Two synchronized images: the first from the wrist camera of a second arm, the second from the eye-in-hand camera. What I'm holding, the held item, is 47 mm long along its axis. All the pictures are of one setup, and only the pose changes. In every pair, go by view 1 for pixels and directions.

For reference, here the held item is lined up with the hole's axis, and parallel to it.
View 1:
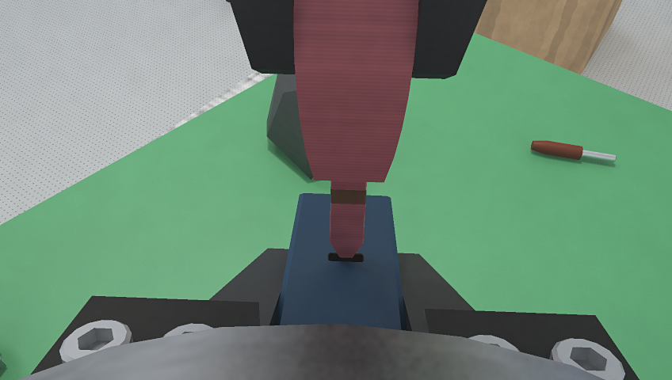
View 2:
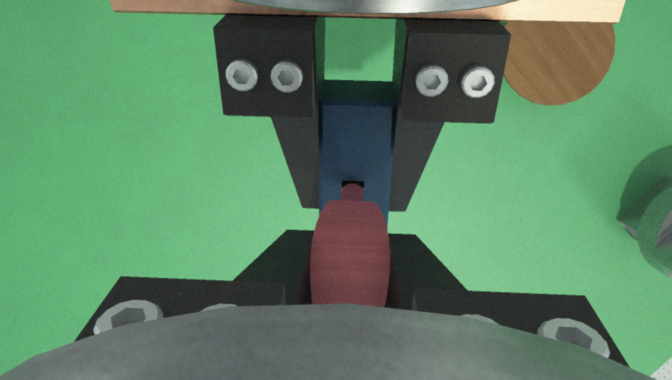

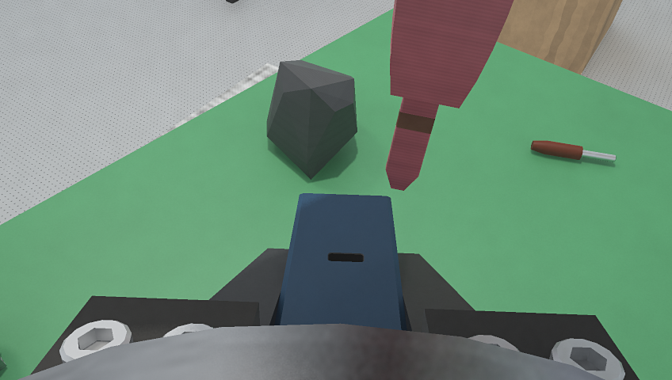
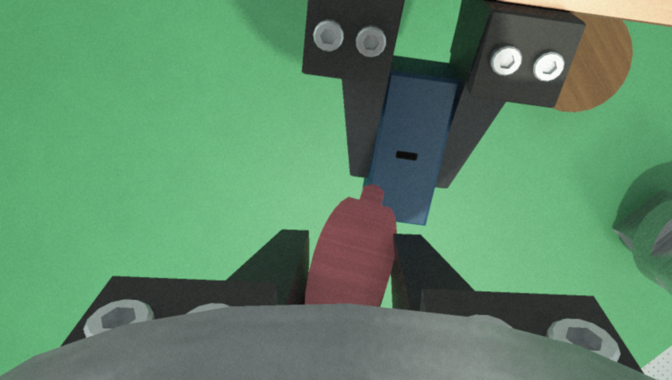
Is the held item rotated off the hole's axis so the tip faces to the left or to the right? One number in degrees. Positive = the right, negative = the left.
-8

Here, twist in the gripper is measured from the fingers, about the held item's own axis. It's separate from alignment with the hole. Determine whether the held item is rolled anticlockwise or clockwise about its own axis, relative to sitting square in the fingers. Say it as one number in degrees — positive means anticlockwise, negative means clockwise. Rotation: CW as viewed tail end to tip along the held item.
-10

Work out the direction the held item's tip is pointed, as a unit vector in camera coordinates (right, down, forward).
[-0.17, 0.86, 0.48]

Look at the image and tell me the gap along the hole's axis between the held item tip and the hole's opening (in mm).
8.7 mm
